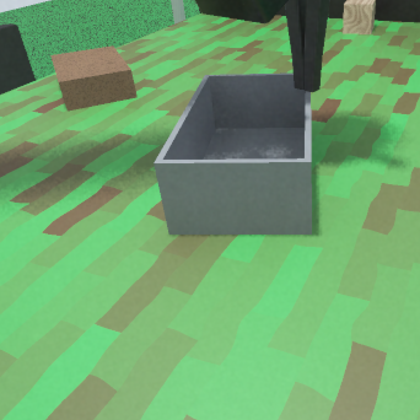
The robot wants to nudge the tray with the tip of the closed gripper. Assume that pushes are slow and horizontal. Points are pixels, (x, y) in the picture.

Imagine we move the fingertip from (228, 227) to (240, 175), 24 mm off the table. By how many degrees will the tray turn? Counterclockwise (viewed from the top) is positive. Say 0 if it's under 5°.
0
